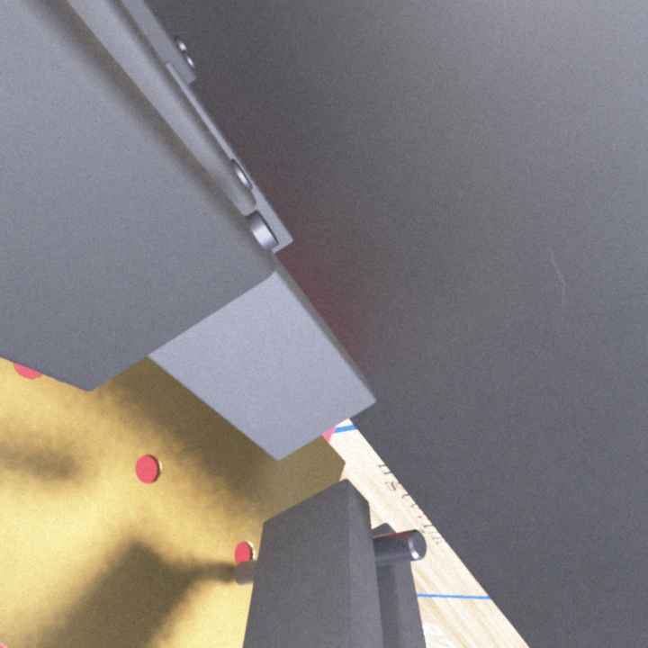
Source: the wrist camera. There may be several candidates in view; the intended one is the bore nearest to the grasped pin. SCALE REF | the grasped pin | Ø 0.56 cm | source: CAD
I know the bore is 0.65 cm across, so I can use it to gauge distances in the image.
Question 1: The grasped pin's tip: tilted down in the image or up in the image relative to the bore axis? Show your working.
Tip at (241,574)
50 mm back along its center line: (403,546)
If it were straight, that would be at (413,566)
The difference has a component of 19.8 px up in the image
At about 5.68 px/mm, that's 19.8 / 5.68 = 3.5 mm
Its rear end leans asin(3.5 / 50) = 4° that way, so its tip points down in the image
So: Down

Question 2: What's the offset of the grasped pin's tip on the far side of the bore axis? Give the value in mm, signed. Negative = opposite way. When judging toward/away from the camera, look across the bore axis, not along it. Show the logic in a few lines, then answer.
Tip at (241,574), bore at (244,554)
Gap along the axis ≈ 2.1 mm
Pushed straight in, it lands at (235,574)
Its miss has a component of 9.0 px towards the camera
Scale that way ≈ 3.04 px/mm
Offset = 9.0 / 3.04 = 3.0 mm
So: -3.0

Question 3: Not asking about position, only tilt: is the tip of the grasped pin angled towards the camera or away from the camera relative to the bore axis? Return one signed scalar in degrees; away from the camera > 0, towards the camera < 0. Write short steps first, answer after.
Tip at (241,574)
50 mm back along its center line: (403,546)
If it were straight, that would be at (413,566)
The difference has a component of 7.0 px towards the camera
At about 2.85 px/mm, that's 7.0 / 2.85 = 2.5 mm
Its rear end leans asin(2.5 / 50) = 3° that way, so its tip points away from the camera
So: 3

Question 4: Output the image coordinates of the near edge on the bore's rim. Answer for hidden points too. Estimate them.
(235,555)

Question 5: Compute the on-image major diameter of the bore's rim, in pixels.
27 px

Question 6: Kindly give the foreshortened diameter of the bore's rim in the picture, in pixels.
19 px

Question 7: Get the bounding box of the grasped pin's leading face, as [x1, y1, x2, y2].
[234, 564, 248, 584]

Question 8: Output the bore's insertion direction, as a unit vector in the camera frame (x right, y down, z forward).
[-0.75, 0.30, 0.59]

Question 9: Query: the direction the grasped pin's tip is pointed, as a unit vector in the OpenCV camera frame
[-0.71, 0.38, 0.59]
